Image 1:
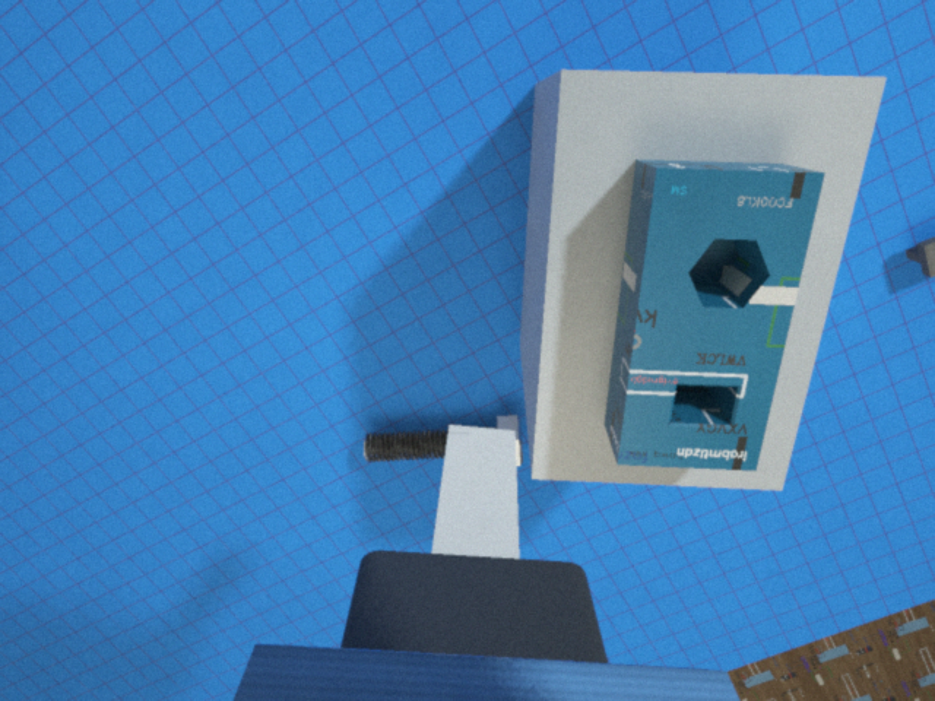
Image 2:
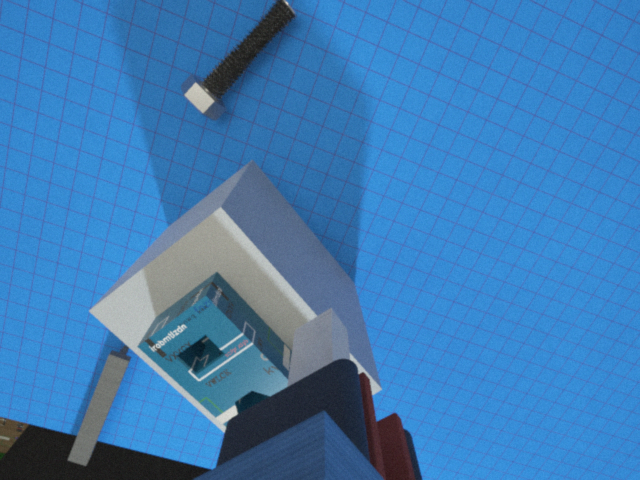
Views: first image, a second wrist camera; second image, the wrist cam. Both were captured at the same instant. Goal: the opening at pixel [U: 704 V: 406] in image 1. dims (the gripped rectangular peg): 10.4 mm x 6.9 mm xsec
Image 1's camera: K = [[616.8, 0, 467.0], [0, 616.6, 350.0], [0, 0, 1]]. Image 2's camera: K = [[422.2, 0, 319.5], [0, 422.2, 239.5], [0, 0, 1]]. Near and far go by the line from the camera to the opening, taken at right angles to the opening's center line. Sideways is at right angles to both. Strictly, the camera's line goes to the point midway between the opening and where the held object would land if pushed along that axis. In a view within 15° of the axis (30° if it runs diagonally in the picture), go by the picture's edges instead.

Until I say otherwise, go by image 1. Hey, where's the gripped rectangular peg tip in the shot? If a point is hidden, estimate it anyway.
[480, 443]
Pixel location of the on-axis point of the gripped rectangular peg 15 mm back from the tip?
[477, 506]
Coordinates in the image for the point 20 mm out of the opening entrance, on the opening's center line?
[741, 461]
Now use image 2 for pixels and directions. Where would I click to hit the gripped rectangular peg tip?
[321, 328]
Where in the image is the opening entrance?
[200, 355]
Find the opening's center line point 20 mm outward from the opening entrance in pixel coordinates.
[182, 400]
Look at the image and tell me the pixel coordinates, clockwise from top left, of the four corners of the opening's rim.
[176, 356], [205, 336], [223, 353], [195, 373]
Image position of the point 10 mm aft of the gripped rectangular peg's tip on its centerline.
[320, 350]
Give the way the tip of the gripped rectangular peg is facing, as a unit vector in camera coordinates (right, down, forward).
[0.01, -0.28, 0.96]
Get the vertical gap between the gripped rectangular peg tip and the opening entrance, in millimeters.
23.8
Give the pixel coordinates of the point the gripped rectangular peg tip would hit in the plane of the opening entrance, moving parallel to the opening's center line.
[317, 284]
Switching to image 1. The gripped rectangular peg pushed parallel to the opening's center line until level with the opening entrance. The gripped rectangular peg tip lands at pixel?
[483, 381]
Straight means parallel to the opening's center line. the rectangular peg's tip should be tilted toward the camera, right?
no
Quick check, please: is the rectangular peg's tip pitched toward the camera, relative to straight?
Yes
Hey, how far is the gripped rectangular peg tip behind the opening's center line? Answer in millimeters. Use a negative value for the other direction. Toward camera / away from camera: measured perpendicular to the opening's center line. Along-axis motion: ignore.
-19.2
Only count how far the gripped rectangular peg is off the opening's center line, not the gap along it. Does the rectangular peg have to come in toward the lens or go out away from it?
out
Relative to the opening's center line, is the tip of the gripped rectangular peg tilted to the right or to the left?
Right
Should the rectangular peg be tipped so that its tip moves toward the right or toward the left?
Its tip should move toward the left.
